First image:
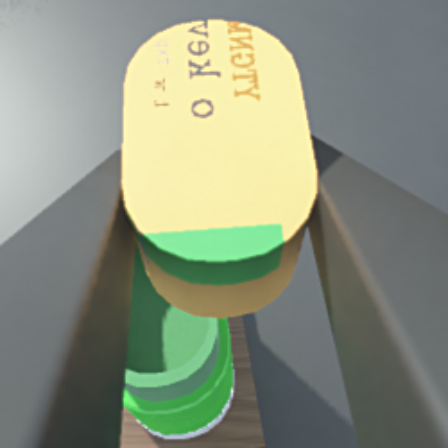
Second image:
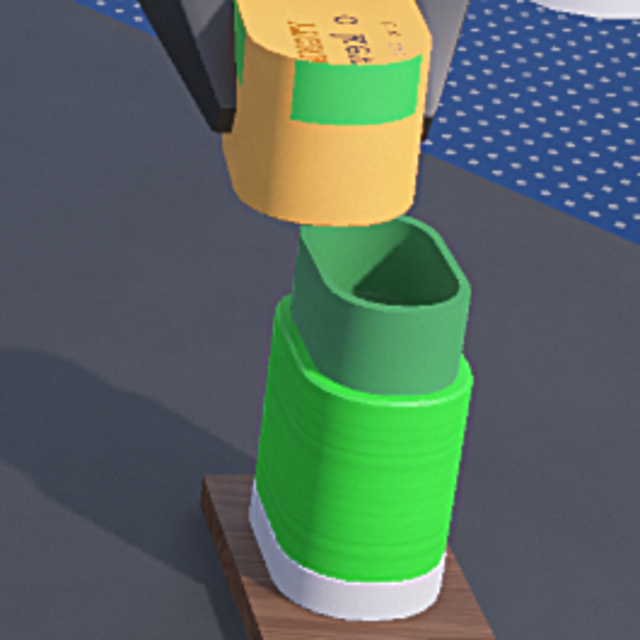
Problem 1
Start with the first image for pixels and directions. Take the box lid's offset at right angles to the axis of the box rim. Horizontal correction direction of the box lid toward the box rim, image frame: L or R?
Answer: L
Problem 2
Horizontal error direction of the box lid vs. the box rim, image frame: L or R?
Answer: R
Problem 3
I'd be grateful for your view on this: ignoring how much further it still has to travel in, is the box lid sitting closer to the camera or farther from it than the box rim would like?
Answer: farther
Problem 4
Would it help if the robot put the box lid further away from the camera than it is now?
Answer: No
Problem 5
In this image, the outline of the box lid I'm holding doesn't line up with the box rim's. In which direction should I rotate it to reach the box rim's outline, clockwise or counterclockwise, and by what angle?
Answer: Counterclockwise, 5°.
